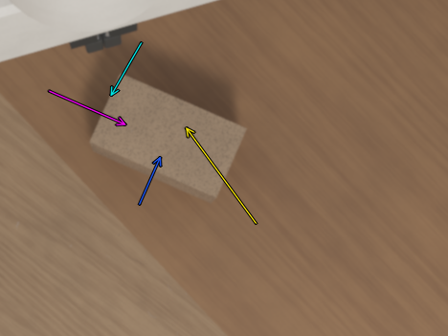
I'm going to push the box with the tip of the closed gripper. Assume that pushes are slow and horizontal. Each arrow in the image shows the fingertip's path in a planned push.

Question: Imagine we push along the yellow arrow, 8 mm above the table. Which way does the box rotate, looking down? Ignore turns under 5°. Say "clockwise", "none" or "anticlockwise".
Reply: anticlockwise
